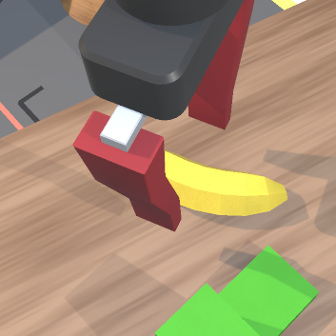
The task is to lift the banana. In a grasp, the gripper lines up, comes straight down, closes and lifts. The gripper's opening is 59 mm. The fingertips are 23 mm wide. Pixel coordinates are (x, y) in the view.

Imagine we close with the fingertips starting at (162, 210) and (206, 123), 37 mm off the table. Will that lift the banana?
No
